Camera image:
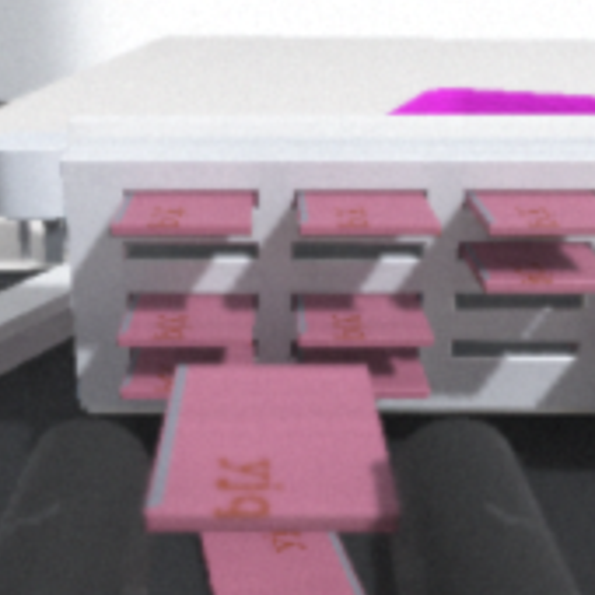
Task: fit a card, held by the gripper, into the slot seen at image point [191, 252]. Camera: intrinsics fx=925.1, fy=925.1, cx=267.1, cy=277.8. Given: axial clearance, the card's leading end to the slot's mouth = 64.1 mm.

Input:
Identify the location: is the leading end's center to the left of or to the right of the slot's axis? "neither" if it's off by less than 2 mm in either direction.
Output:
right
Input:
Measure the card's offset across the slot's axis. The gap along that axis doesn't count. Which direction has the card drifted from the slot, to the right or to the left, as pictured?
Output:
It has drifted to the right.
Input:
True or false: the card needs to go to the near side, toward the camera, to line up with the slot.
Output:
False
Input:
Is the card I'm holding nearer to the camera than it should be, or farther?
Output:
It's nearer than it should be.
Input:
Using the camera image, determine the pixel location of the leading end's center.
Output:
(271, 372)
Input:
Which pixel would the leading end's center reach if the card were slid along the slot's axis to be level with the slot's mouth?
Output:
(270, 224)
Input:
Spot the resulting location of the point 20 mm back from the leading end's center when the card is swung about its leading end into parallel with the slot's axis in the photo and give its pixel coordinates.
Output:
(272, 456)
